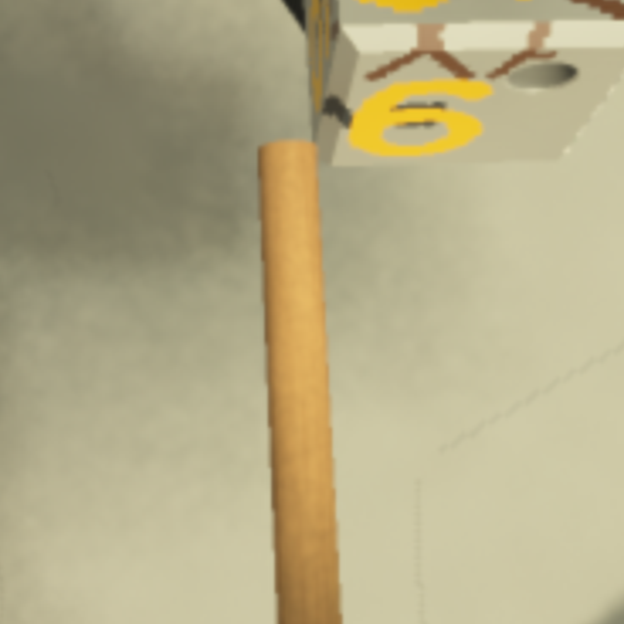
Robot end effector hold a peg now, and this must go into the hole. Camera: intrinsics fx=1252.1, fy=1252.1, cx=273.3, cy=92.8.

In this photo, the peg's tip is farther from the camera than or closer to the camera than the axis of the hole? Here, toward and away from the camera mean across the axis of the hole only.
farther
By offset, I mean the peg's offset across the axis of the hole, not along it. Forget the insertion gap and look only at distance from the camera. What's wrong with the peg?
Too far from the camera.
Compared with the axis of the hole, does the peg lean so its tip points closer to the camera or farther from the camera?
closer
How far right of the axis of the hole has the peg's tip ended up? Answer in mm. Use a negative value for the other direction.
-20
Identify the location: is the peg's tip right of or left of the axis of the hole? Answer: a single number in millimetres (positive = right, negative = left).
-20
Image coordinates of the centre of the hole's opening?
(542, 78)
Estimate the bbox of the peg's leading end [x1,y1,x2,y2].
[257, 140, 315, 154]
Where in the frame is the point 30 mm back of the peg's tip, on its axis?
(305, 545)
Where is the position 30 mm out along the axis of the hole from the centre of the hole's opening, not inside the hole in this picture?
(601, 516)
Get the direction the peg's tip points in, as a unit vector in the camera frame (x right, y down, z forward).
[-0.04, -0.96, 0.28]
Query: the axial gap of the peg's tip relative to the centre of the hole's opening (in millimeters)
0 mm
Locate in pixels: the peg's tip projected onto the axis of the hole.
(542, 82)
